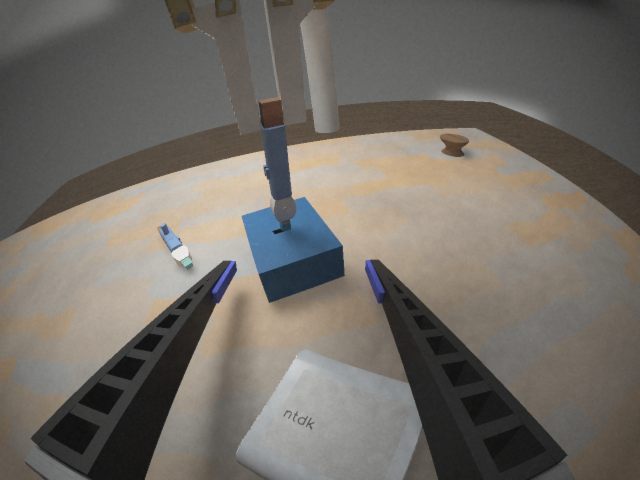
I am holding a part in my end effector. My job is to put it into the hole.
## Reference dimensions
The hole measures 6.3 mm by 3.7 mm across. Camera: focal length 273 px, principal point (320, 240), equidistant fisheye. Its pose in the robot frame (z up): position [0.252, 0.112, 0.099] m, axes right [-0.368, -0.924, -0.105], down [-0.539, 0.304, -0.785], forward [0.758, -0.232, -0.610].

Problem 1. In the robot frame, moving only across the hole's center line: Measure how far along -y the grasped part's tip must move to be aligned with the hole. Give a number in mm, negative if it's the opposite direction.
-4.0

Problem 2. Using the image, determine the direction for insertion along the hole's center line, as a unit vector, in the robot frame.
[0.00, 0.00, -1.00]

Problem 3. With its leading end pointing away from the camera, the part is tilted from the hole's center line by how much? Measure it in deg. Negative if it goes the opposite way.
7.7

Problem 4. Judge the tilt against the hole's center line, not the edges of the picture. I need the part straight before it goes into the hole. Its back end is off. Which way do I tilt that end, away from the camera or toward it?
Away from the camera.

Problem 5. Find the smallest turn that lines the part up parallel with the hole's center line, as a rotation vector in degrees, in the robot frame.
[-2, 8, 0]

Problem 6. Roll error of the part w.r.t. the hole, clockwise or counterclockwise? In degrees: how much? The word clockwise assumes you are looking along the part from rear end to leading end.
Hard to tell from this view: probably between 27.0° clockwise and 13.0° counterclockwise. I'd look again from closer, or from another side.

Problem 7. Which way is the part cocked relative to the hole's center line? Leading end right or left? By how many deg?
left, 2.8°
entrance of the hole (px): (278, 231)
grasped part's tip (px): (286, 228)
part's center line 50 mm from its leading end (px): (274, 138)
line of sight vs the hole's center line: 55.8°

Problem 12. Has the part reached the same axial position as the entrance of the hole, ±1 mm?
yes
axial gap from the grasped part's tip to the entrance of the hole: 0.4 mm
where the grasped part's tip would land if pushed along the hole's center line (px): (286, 229)
